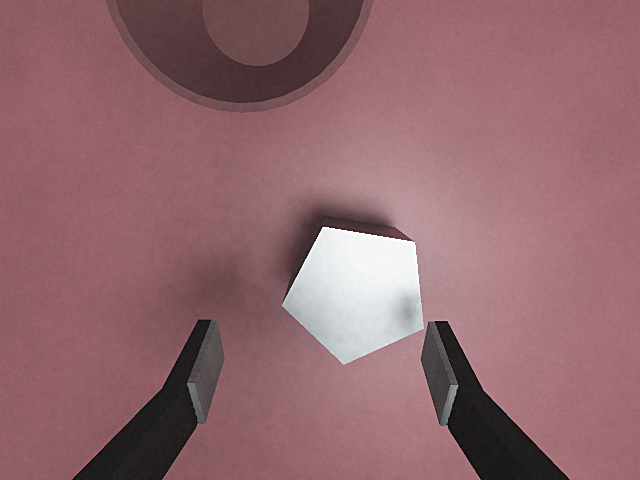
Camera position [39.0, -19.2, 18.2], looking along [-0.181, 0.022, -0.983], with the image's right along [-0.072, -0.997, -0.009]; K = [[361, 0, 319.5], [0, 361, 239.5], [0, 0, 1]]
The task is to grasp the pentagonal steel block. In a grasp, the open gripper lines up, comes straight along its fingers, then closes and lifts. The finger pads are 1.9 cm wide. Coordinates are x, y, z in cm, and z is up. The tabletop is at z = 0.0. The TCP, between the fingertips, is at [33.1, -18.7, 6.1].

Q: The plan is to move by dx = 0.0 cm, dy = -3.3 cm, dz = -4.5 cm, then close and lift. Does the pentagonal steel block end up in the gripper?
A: No

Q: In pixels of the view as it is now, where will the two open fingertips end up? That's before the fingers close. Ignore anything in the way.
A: [315, 292] and [467, 293]

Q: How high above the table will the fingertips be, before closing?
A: 1.6 cm

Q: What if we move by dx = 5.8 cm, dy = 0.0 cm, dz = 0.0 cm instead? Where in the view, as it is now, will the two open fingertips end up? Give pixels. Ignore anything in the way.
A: [200, 178] and [420, 179]

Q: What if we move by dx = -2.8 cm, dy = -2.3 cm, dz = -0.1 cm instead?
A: [292, 402] and [486, 404]
